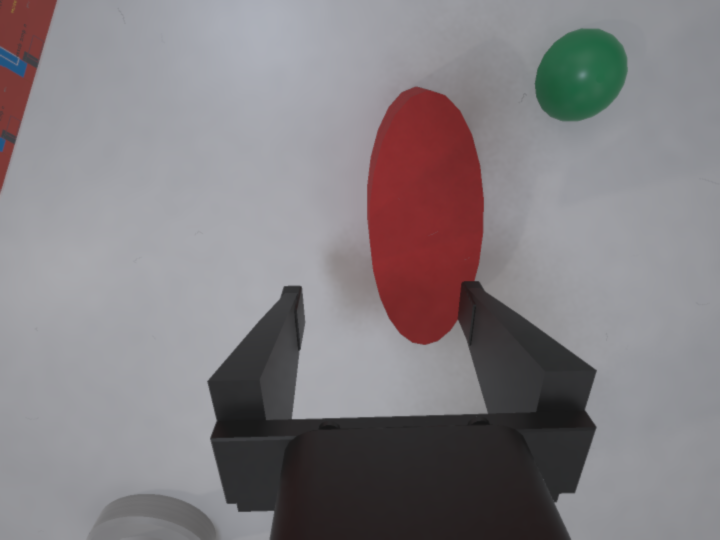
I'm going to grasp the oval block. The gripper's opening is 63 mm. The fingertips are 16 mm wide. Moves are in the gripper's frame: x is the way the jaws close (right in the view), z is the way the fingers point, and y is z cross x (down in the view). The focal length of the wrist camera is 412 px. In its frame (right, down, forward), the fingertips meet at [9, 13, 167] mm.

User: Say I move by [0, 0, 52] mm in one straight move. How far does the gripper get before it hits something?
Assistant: About 27 mm

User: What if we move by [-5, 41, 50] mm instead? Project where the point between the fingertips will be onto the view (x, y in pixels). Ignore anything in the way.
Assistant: [367, 318]

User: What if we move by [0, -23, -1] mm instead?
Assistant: [382, 251]
